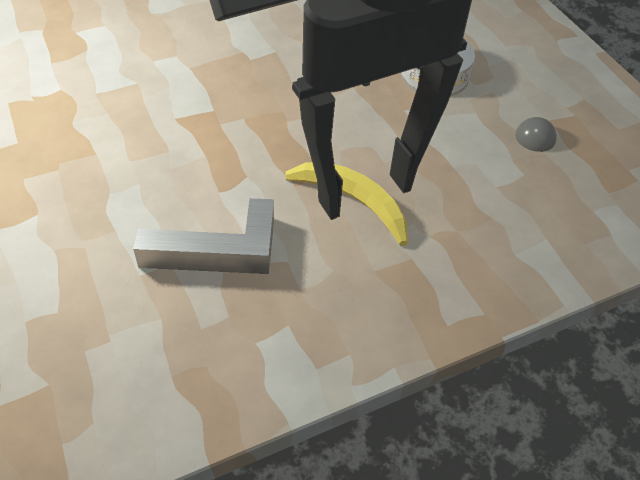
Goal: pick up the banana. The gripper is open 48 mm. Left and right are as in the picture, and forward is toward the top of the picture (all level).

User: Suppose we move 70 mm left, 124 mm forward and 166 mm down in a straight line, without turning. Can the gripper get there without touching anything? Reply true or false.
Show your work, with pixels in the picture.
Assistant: Path of the gripper's tip: (365, 195) to (271, 211)
Height above the table: 210 mm to 44 mm
Nothing is in the way.
Answer: true
